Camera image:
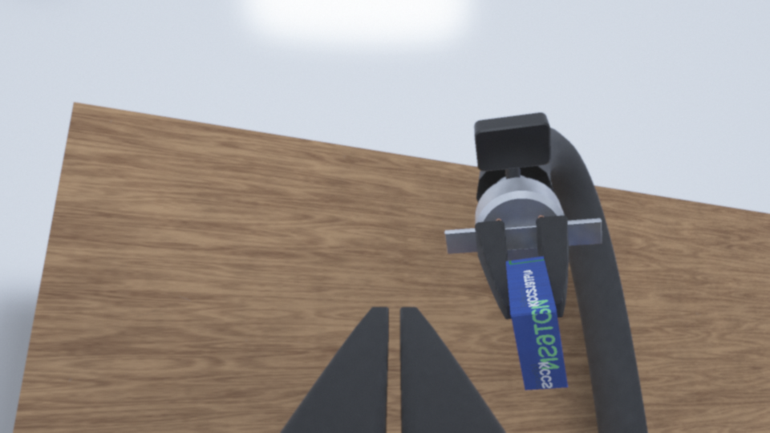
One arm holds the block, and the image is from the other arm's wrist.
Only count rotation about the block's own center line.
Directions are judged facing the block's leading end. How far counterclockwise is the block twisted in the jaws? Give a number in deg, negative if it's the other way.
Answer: +5
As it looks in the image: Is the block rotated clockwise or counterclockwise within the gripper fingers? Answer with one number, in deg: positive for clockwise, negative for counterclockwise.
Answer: -5
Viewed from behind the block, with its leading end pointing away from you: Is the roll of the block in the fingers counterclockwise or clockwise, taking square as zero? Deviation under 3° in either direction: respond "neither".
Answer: Clockwise
